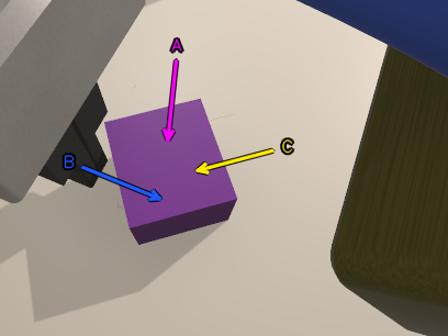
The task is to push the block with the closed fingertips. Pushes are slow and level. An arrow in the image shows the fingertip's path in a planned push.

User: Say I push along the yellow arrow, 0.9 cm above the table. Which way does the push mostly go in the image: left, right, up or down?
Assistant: left

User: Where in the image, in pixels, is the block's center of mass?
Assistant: (168, 173)

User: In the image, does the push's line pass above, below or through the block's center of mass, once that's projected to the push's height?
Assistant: Through it

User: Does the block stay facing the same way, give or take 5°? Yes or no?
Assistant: Yes
